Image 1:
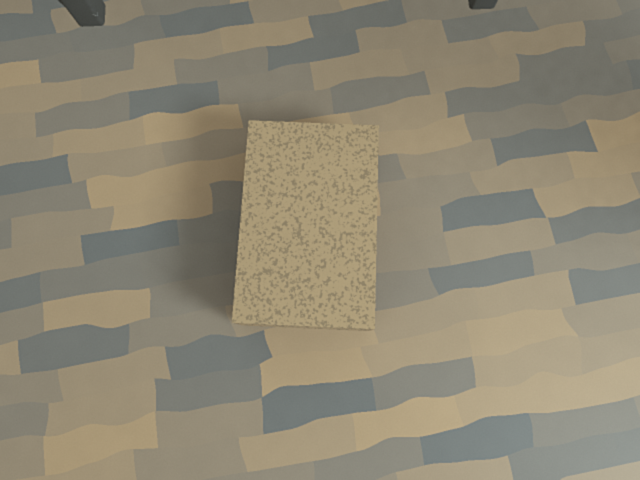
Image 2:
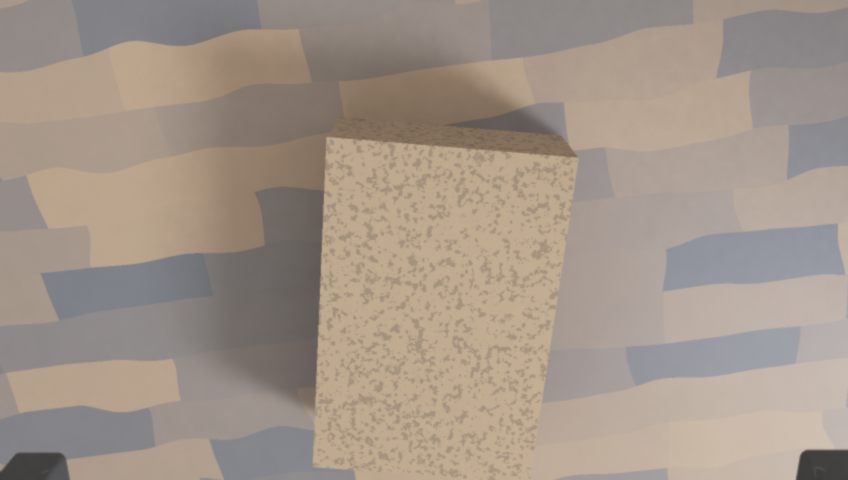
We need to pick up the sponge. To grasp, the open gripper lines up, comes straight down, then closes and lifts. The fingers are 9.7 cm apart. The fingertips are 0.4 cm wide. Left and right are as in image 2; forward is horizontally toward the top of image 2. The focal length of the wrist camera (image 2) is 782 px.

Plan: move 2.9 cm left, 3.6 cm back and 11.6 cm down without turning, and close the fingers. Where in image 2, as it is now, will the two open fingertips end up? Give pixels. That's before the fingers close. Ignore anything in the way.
(160, 333) and (495, 331)

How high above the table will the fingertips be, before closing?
2.0 cm

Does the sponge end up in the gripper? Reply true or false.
false

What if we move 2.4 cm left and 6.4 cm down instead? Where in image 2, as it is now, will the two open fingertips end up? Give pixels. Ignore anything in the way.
(86, 287) and (545, 284)

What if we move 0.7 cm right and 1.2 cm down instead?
(151, 423) and (805, 420)

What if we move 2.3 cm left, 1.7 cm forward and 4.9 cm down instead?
(47, 233) and (568, 230)

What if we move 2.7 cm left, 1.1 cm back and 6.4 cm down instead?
(80, 335) and (529, 333)

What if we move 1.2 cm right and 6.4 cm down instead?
(256, 287) and (716, 284)
